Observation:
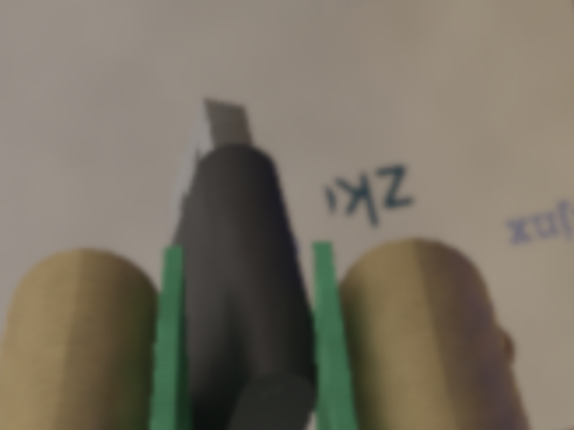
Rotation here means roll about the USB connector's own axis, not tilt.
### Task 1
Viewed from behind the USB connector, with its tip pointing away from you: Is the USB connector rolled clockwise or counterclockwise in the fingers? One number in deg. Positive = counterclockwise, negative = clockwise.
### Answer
-18

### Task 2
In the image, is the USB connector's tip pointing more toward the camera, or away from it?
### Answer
Away
